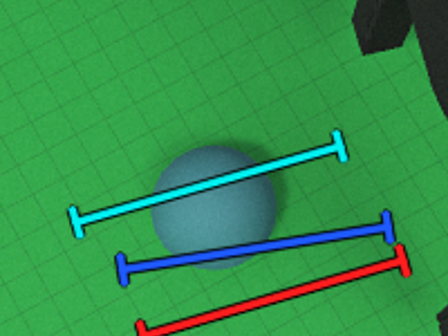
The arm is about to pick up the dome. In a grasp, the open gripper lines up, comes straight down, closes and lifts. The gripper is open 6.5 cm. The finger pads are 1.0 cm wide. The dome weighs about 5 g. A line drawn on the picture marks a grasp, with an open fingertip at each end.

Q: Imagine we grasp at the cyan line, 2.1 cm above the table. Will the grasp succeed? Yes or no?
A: No
